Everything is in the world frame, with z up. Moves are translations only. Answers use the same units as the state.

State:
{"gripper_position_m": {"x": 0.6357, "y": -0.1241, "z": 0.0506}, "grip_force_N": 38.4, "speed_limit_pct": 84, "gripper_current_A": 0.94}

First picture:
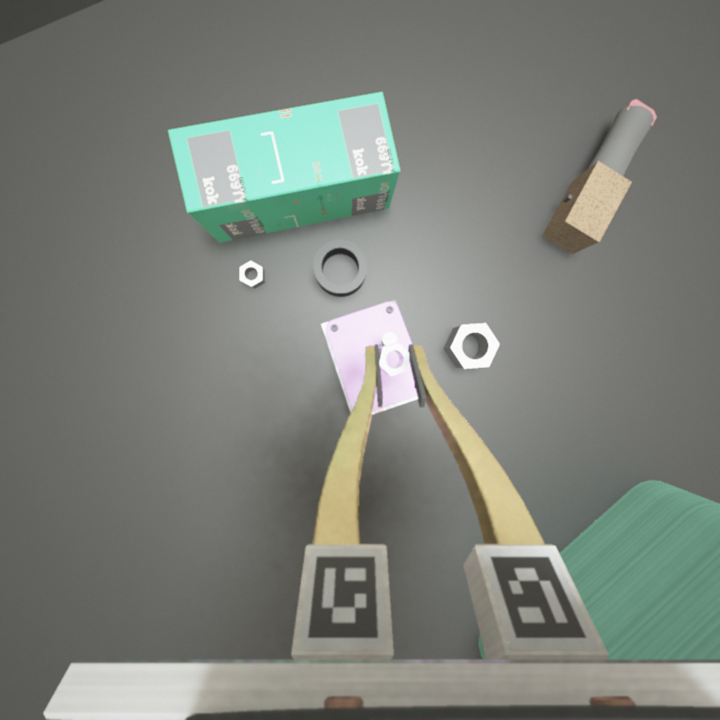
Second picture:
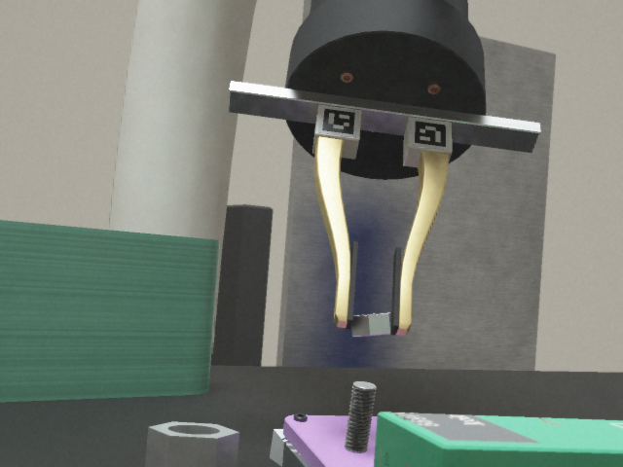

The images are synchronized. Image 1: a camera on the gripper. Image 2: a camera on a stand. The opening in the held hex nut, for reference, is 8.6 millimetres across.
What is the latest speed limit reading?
84%

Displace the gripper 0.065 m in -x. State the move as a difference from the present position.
{"x": -0.0650, "y": 0.0000, "z": 0.0000}
